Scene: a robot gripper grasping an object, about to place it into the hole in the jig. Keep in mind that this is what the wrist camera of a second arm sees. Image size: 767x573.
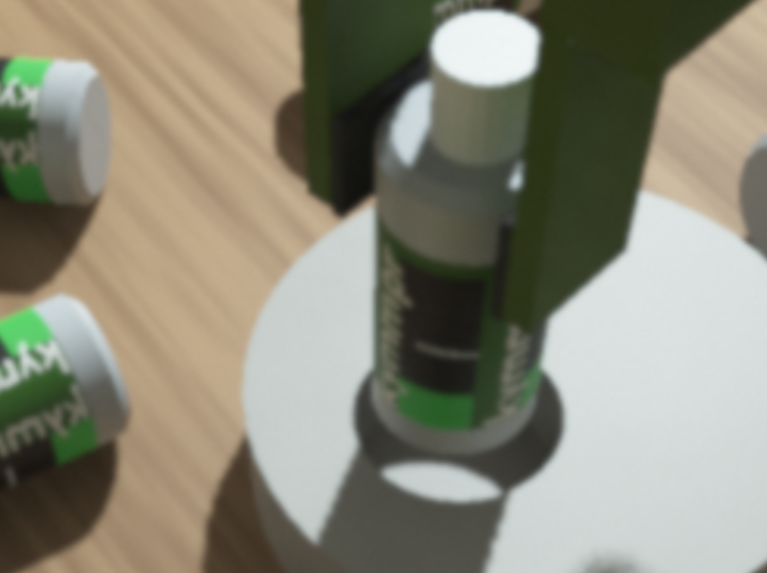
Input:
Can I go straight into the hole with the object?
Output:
Yes. It's lined up and straight, so guide it straight in.
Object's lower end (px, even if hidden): [452, 397]
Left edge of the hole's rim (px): [352, 406]
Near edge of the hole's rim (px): [450, 500]
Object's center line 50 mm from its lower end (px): [477, 145]
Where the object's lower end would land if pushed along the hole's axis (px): [450, 422]
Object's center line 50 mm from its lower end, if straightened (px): [474, 143]
